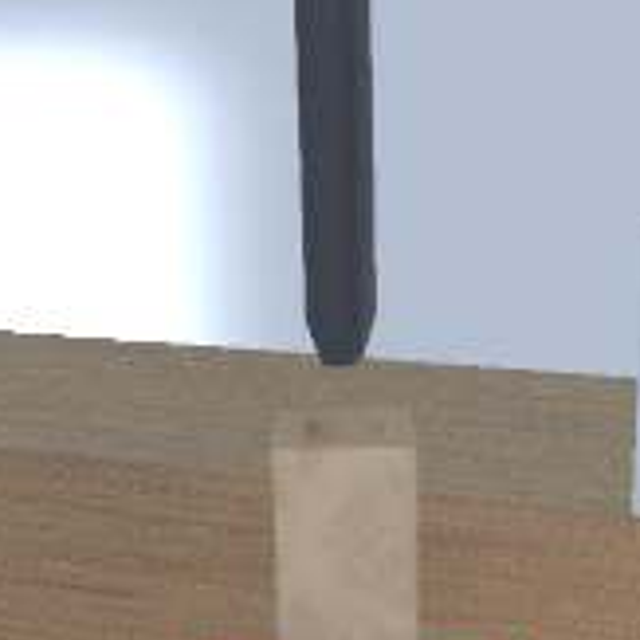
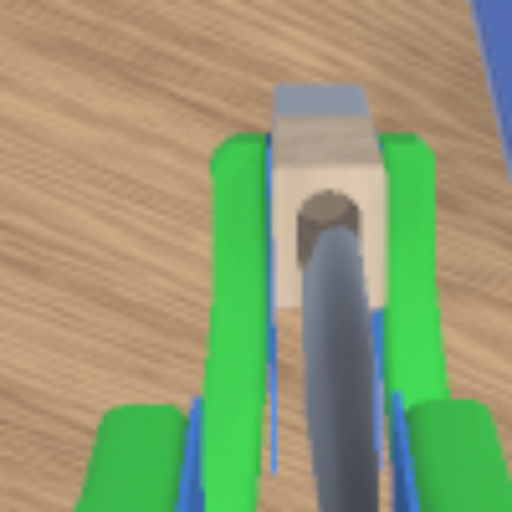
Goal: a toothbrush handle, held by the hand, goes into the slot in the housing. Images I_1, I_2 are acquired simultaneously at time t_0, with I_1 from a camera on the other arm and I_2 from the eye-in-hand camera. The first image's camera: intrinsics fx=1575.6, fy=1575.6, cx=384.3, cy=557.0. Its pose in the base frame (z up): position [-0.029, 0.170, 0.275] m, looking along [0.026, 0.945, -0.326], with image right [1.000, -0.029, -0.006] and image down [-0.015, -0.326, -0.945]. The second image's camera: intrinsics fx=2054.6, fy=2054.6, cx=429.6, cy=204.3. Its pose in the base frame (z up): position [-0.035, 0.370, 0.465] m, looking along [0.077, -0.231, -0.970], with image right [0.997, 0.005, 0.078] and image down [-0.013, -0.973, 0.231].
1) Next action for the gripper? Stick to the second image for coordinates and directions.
Roll the toothbrush handle 22.2° counterclockwise, as seen from its tail end. Then slide it straight in.
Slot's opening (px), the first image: [344, 428]
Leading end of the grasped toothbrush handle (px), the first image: [342, 360]
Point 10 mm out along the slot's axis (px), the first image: [341, 319]
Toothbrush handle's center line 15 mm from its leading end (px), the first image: [338, 192]
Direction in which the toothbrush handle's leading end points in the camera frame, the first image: [0.02, 0.94, 0.33]
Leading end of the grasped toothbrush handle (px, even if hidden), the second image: [330, 255]
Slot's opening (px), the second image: [329, 239]
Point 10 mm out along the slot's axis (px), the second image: [331, 259]
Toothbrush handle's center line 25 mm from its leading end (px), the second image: [335, 321]
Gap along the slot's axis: 6.4 mm
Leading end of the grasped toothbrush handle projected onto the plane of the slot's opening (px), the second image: [329, 242]
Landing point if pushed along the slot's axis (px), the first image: [343, 429]

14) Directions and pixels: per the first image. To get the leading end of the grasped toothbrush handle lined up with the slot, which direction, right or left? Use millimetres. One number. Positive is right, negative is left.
0.0
